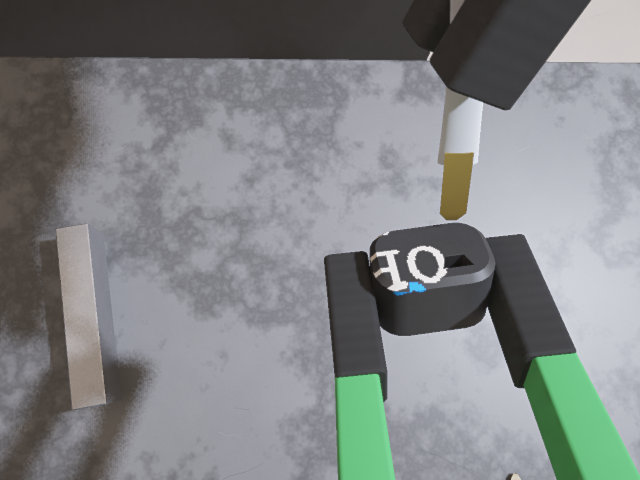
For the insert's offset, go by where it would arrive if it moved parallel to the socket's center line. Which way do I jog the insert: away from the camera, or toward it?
toward
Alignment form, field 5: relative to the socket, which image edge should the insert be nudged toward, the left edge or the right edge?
Right edge
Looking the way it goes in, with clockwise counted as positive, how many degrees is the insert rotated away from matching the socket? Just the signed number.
+10
